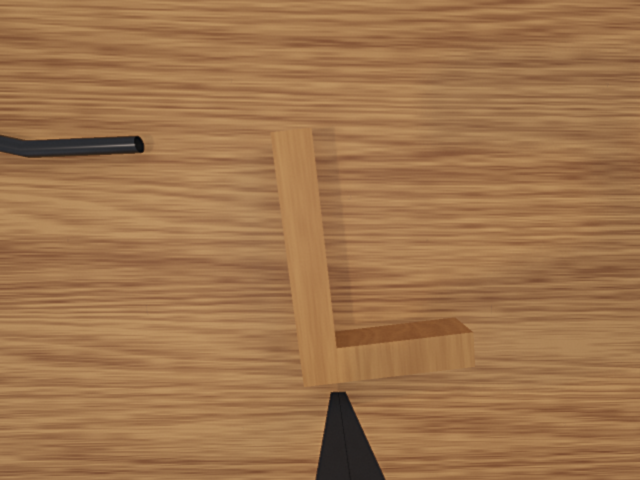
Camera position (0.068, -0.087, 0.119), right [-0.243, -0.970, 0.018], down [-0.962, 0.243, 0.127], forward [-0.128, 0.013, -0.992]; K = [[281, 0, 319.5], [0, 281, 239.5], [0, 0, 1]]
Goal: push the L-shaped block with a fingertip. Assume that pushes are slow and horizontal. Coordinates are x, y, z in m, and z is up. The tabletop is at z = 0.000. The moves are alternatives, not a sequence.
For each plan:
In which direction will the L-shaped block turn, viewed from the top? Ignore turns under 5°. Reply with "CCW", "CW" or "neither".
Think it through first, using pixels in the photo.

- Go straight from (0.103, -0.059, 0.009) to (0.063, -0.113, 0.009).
Center of mass: (341, 293)
Path: (217, 129) to (381, 199)
Looking along the push, its line passes 0.041 m left of the center of mass.
Pushing on the left turns it clockwise.
Answer: CW

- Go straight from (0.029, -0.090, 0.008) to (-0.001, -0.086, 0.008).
Center of mass: (341, 293)
Path: (343, 294) to (351, 365)
Looking along the push, its line passes 0.001 m left of the center of mass.
That leaves almost no lever to turn it.
Answer: neither

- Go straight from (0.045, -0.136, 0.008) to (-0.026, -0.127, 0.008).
Center of mass: (341, 293)
Path: (447, 229) to (456, 394)
Looking along the push, its line passes 0.044 m left of the center of mass.
Pushing on the left turns it clockwise.
Answer: CW

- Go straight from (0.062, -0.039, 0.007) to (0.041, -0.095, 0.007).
Center of mass: (341, 293)
Path: (200, 249) to (349, 265)
Looking along the push, its line passes 0.012 m left of the center of mass.
Pushing on the left turns it clockwise.
Answer: CW

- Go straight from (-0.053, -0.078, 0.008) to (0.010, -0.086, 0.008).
Center of mass: (341, 293)
Path: (360, 474) to (345, 340)
Looking along the push, its line passes 0.001 m left of the center of mass.
That leaves almost no lever to turn it.
Answer: neither

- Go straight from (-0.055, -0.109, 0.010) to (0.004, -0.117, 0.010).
Center of mass: (341, 293)
Path: (431, 466) to (422, 338)
Looking along the push, its line passes 0.031 m right of the center of mass.
Pushing on the right turns it counterclockwise.
Answer: CCW

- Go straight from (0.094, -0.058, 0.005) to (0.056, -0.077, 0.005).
Center of mass: (341, 293)
Path: (225, 156) to (298, 238)
Looking along the push, its line passes 0.001 m left of the center of mass.
The fingertip meets that side 56° from head-on, so it slides along it, and the force ends up left of the center of mass.
That turns it clockwise.
Answer: CW

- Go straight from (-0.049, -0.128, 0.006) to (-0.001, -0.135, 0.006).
Center of mass: (341, 293)
Path: (467, 435) to (462, 335)
Looking along the push, its line passes 0.049 m right of the center of mass.
Pushing on the right turns it counterclockwise.
Answer: CCW
